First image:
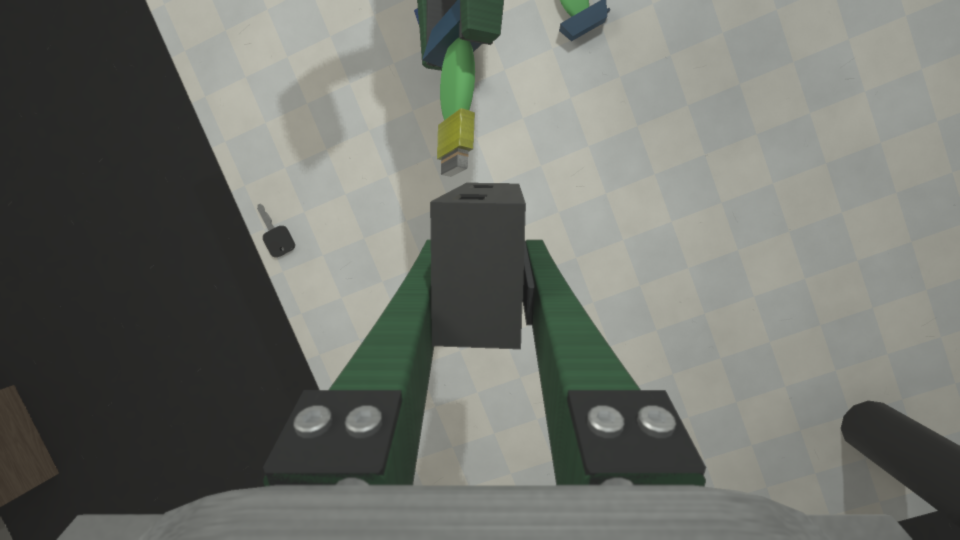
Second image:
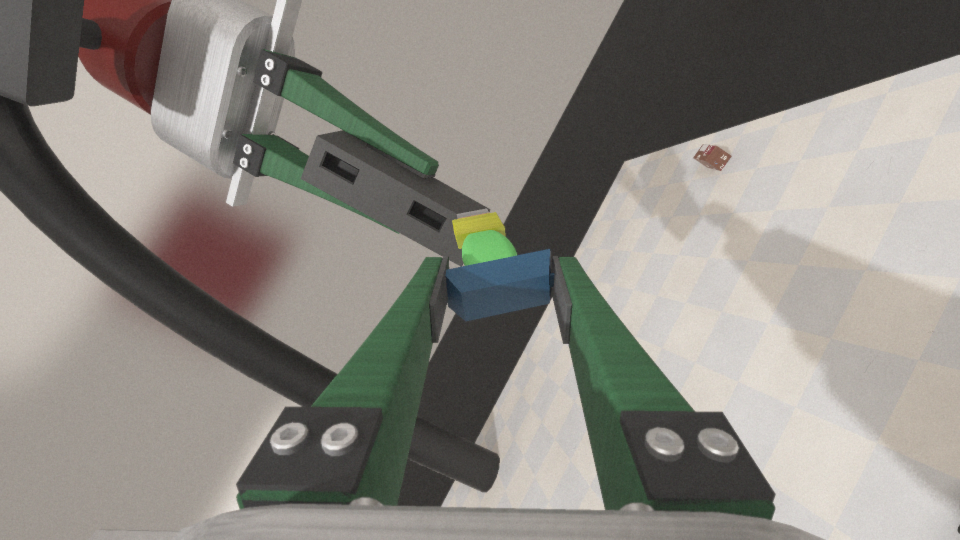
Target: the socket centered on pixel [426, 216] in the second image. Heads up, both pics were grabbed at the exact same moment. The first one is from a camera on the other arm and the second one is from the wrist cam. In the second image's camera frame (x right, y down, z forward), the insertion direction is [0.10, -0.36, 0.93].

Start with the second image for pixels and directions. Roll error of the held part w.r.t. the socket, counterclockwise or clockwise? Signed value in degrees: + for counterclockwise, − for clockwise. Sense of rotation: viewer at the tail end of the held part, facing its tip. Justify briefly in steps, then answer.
Across its tip, its midline runs from (457,218) to (486,213)
Matched to the socket, that would run from (459,210) to (484,221)
So it's rolled about 36° counterclockwise
Final answer: +36

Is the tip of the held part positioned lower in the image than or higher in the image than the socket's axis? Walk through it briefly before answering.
Tip at (472,215), socket at (426,216)
Gap along the axis ≈ 4.5 mm
Pushed straight in, it lands at (473,213)
Its miss has a component of 4.4 px up in the image
Scale that way ≈ 2.06 px/mm
Offset = 4.4 / 2.06 = 2.1 mm
Final answer: higher

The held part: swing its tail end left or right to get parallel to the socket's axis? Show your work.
Tip at (472,215)
50 mm back along its center line: (495,271)
If it were straight, that would be at (454,252)
The difference has a component of 40.0 px right
At about 2.76 px/mm, that's 40.0 / 2.76 = 14.5 mm
Its tail end leans asin(14.5 / 50) = 17° that way, so its tip points left
Final answer: left

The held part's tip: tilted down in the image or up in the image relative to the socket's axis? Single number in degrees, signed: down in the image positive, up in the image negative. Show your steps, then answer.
Tip at (472,215)
50 mm back along its center line: (495,271)
If it were straight, that would be at (454,252)
The difference has a component of 20.1 px down in the image
At about 2.59 px/mm, that's 20.1 / 2.59 = 7.8 mm
Its tail end leans asin(7.8 / 50) = 9° that way, so its tip points up in the image
Final answer: -9
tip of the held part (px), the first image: (453,172)
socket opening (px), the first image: (481,186)
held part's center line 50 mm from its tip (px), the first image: (458,56)
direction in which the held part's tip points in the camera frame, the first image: [-0.03, 0.99, -0.10]
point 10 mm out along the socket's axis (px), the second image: (421,222)
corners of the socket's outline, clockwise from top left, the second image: (414,201), (444,218), (438,230), (408,214)
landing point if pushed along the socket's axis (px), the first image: (453,183)
